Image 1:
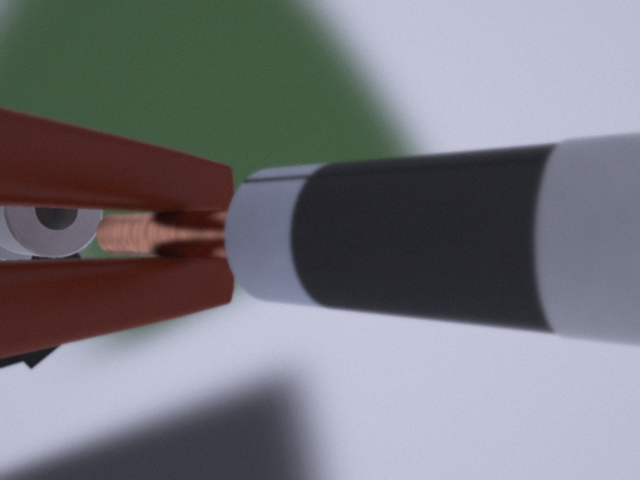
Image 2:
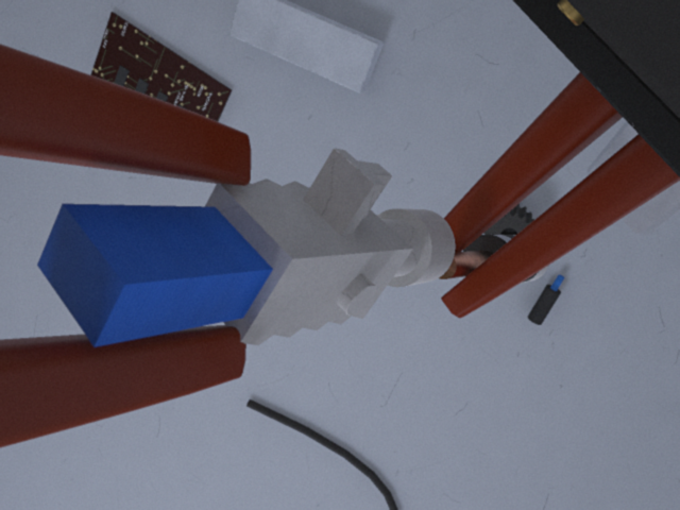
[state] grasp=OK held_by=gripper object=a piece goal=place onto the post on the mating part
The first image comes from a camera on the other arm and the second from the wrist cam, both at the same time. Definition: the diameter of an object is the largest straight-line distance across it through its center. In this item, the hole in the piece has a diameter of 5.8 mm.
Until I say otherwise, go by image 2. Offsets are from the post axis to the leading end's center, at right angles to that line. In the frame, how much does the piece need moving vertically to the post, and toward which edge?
4.1 mm, toward the bottom edge
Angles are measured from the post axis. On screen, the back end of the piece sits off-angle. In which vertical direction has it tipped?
Down
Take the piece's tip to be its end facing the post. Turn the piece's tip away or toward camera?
away
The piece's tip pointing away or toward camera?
toward
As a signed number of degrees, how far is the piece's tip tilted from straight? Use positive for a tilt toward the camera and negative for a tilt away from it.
+4°
